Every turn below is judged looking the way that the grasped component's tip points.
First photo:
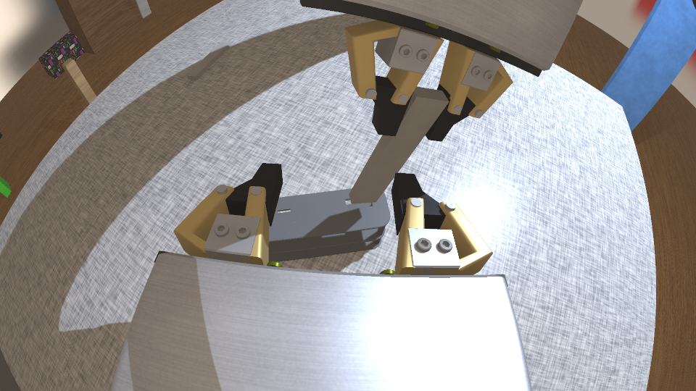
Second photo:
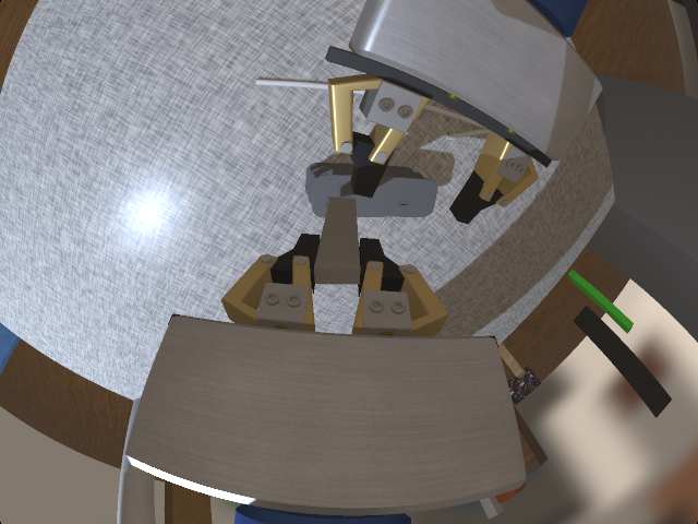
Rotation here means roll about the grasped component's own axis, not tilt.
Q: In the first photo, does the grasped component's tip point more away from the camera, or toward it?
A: away
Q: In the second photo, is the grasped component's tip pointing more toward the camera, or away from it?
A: away
